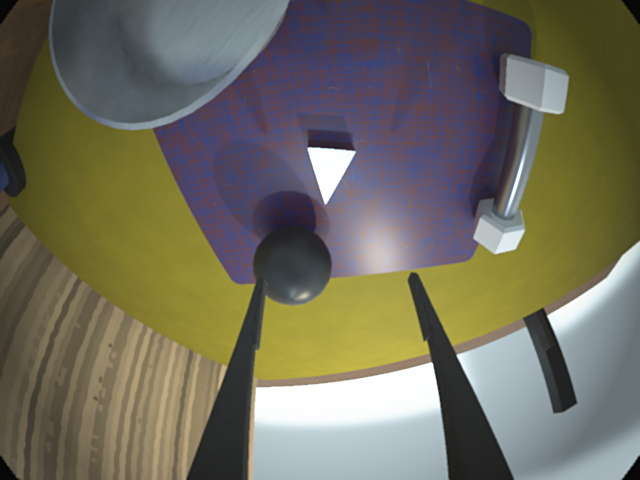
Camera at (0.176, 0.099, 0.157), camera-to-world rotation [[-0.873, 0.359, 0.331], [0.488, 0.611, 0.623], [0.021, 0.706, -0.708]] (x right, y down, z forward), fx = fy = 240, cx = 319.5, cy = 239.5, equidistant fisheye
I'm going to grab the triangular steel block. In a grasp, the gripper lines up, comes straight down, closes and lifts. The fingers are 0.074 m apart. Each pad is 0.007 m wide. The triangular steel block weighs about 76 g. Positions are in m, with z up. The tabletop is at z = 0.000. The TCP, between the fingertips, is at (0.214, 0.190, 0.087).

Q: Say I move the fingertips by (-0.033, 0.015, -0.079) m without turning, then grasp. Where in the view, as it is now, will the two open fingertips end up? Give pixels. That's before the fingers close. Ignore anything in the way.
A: (329, 188) and (423, 189)

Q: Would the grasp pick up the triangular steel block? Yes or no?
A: No

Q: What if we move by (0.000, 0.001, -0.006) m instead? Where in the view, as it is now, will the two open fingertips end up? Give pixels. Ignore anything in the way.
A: (268, 271) and (406, 267)

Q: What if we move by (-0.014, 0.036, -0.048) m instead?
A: (322, 245) and (420, 242)
